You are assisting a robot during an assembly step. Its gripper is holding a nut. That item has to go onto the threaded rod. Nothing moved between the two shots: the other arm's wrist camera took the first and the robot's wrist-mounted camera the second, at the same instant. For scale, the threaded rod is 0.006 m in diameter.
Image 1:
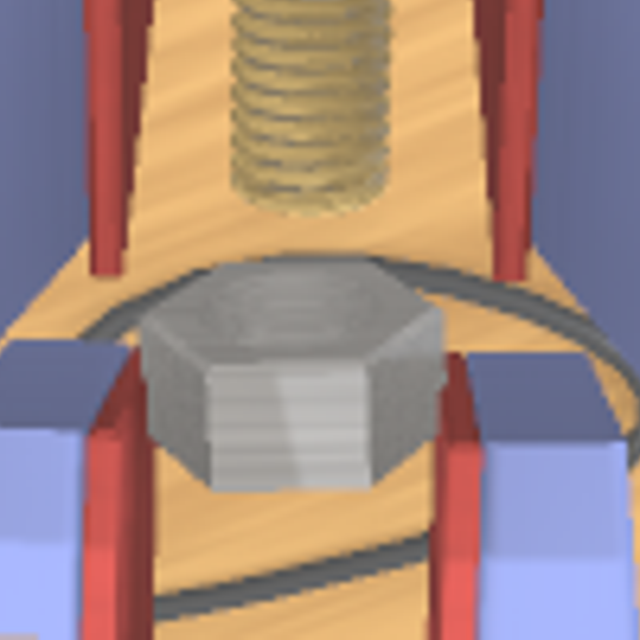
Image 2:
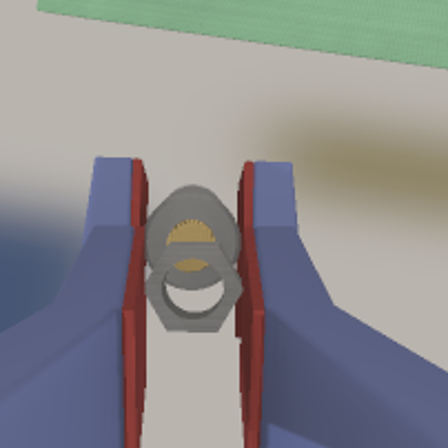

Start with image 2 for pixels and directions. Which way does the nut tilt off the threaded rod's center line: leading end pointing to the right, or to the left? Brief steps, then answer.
Leading end at (195, 283)
10 mm back along its center line: (189, 295)
If it were straight, that would be at (195, 293)
The difference has a component of 5.6 px to the left
At about 9.6 px/mm, that's 5.6 / 9.6 = 0.6 mm
Its tail end leans asin(0.6 / 10) = 3° that way, so its leading end points to the right
So: right
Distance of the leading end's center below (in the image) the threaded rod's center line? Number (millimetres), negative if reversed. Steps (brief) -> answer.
Leading end at (195, 283), threaded rod at (191, 247)
Gap along the axis ≈ 3.3 mm
Pushed straight on, it lands at (195, 280)
Its miss has a component of 32.3 px toward the bottom of the picture
Scale that way ≈ 8.44 px/mm
Offset = 32.3 / 8.44 = 3.8 mm
So: 3.8
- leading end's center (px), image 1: (290, 309)
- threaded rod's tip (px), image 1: (309, 186)
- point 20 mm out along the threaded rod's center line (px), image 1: (298, 629)
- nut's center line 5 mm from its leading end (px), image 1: (295, 428)
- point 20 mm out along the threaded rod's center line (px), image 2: (190, 262)
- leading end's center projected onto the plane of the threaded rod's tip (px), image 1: (292, 228)
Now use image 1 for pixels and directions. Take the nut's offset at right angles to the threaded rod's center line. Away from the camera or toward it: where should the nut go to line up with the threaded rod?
Away from it
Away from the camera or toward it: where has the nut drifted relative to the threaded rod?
Toward it
